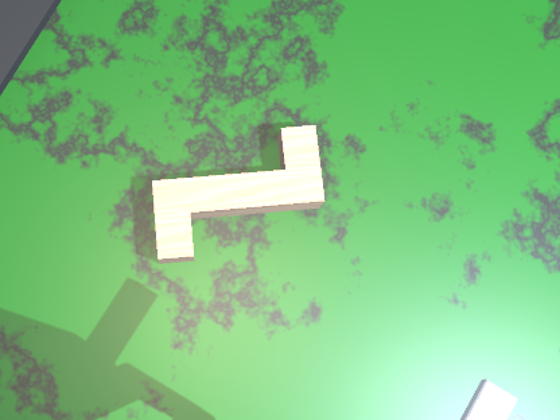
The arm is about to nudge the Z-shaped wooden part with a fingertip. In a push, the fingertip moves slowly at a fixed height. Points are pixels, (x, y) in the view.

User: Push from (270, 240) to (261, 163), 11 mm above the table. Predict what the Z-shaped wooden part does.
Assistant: It slides, and turns counterclockwise by about 35° (seen from above).
